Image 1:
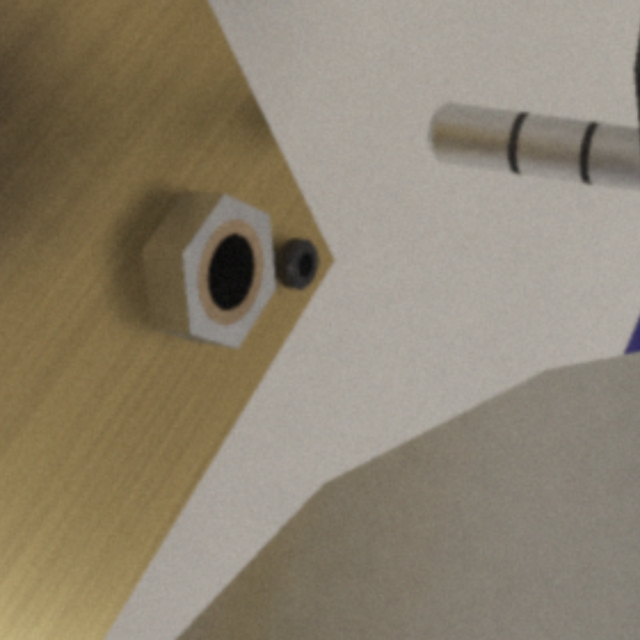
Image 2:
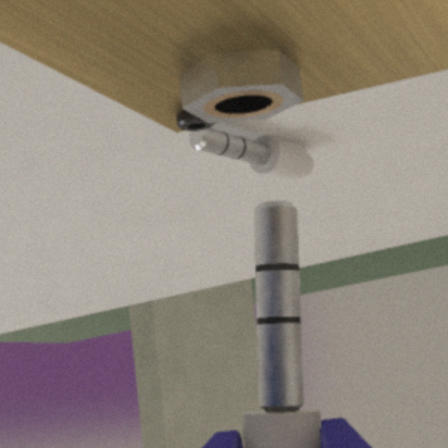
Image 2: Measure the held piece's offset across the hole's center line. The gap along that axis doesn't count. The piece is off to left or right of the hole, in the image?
Right

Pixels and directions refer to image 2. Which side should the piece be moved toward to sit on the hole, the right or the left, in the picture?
left

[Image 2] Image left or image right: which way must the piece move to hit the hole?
Image left

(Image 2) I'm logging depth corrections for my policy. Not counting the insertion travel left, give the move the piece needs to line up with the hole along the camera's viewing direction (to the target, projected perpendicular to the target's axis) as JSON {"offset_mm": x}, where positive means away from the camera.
{"offset_mm": -28.2}

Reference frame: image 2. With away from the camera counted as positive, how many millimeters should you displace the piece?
-28.2 mm

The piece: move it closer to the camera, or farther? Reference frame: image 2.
Closer

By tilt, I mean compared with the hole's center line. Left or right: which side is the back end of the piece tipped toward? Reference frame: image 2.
Left

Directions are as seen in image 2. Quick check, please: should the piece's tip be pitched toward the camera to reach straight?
No

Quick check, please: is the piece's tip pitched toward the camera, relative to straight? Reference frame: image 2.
Yes

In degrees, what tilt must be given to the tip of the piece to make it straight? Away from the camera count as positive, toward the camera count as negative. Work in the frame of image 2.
+4°
